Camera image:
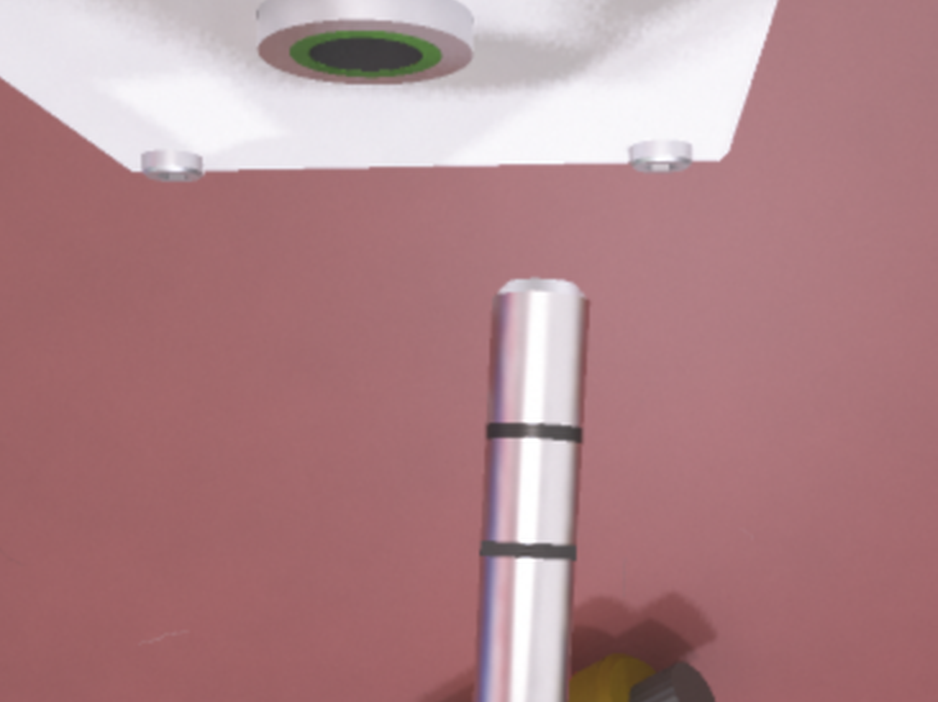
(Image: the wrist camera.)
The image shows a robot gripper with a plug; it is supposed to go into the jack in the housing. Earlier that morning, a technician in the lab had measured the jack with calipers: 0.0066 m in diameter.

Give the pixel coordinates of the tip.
(541, 285)

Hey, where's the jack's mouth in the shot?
(365, 54)

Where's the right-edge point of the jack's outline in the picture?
(422, 54)

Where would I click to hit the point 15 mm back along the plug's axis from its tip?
(529, 520)

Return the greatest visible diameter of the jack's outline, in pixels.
114

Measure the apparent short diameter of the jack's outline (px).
35

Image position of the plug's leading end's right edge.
(576, 286)

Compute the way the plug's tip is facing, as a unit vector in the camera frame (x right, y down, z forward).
[0.05, -0.99, -0.13]

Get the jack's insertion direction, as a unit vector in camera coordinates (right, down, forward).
[0.00, -0.99, -0.15]

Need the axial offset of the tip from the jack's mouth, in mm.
11.7

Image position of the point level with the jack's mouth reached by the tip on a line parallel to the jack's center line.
(543, 93)

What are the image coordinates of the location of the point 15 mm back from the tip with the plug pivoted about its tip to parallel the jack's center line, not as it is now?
(539, 520)

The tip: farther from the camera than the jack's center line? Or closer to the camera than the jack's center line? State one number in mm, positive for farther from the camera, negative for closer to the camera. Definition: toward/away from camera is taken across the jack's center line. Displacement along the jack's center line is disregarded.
+8.0
